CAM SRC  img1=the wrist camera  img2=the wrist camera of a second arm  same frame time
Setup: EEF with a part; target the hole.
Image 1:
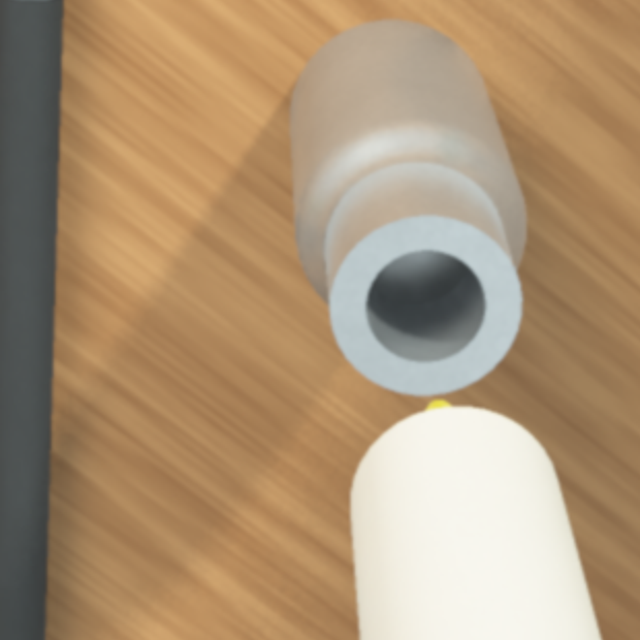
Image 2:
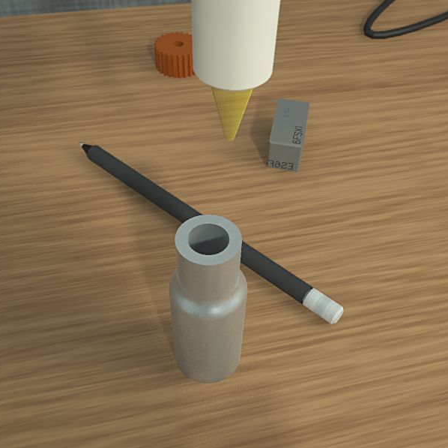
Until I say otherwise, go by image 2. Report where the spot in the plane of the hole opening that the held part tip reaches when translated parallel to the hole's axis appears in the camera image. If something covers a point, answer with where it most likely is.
(224, 243)
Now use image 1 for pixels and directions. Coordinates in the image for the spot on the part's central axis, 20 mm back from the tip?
(458, 526)
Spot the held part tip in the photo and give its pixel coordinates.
(439, 411)
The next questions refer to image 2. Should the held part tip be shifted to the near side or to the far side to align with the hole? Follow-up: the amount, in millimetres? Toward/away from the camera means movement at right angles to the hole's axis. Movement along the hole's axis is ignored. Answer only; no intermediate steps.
1.5 mm to the far side
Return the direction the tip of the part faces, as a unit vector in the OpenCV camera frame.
[-0.05, 0.62, 0.79]
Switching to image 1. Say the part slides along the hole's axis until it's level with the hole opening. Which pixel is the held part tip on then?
(411, 262)
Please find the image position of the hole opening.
(425, 306)
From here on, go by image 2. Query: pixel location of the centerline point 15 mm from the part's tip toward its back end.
(232, 73)
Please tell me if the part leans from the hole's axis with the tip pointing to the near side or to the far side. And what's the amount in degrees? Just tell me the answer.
0°
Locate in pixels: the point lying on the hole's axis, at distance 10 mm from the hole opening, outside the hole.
(208, 212)
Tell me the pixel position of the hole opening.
(208, 238)
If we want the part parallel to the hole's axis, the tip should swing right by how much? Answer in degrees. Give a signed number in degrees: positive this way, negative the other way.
0
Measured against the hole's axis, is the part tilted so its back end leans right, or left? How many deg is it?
0°
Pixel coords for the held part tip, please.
(229, 138)
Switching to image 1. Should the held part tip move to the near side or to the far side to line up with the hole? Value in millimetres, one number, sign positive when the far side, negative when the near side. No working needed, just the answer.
4.6
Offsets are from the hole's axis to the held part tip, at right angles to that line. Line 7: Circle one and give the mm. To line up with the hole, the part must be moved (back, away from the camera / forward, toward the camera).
Back, away from the camera, 4.6 mm
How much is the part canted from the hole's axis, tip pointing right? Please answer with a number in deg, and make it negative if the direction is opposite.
0
